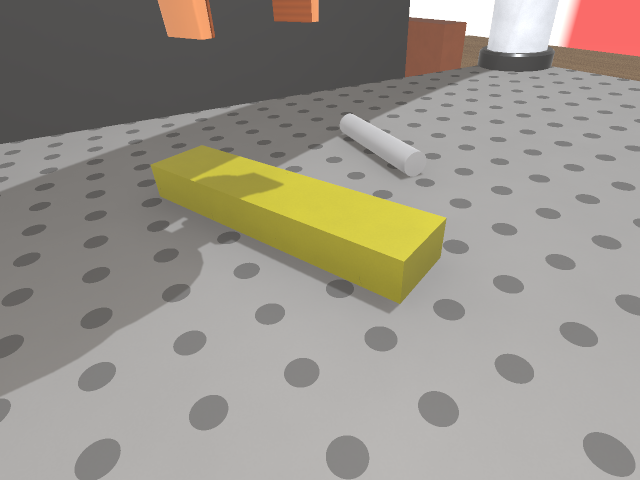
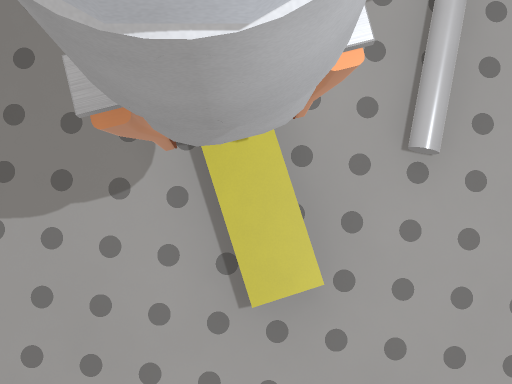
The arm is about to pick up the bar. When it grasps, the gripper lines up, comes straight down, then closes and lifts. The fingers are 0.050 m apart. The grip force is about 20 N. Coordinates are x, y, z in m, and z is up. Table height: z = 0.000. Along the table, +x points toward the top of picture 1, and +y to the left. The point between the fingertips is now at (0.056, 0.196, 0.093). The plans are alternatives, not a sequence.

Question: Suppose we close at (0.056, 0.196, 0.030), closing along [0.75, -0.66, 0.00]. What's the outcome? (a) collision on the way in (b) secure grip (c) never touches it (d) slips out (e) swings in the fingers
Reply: c

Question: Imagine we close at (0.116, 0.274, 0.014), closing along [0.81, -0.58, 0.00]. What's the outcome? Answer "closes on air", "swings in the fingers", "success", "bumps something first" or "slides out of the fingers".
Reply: closes on air

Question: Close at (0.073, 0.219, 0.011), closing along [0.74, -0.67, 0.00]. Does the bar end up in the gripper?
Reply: Yes.

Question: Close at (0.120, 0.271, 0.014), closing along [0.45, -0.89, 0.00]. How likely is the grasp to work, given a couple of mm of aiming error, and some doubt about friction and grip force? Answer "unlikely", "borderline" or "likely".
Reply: unlikely

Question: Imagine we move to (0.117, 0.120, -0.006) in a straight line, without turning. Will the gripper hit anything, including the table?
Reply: Yes

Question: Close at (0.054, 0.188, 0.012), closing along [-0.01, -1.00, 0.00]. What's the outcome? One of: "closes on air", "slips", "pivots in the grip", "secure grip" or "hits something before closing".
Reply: hits something before closing
